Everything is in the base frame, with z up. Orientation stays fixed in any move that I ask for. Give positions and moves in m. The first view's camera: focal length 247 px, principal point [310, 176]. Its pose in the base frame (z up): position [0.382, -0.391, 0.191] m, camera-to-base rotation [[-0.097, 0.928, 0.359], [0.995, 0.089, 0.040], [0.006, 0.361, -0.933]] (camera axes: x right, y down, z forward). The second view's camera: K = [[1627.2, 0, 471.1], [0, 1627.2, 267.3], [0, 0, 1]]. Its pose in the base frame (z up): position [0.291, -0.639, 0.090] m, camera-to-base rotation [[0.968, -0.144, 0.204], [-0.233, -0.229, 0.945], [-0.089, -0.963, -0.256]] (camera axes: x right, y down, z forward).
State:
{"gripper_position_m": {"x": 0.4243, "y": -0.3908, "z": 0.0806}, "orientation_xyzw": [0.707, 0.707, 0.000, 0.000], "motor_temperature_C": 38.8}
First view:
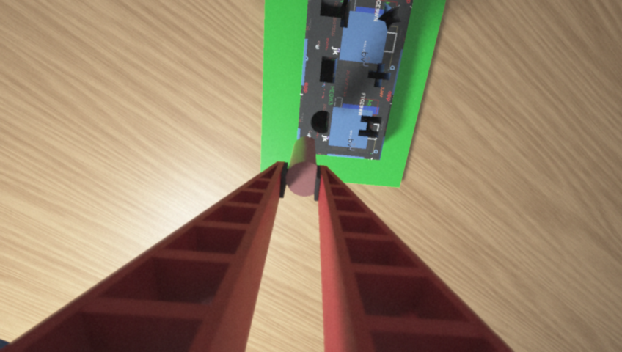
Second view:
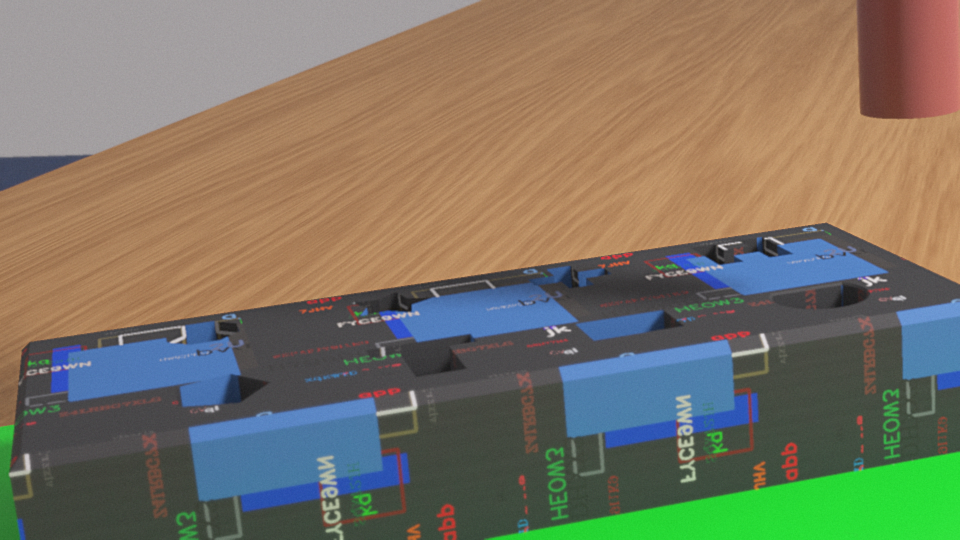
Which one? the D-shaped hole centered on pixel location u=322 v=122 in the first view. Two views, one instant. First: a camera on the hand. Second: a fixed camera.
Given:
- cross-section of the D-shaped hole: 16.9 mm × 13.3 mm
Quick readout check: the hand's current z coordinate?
0.0806
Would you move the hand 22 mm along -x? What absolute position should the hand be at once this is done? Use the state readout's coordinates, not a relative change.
{"x": 0.4023, "y": -0.3908, "z": 0.0806}
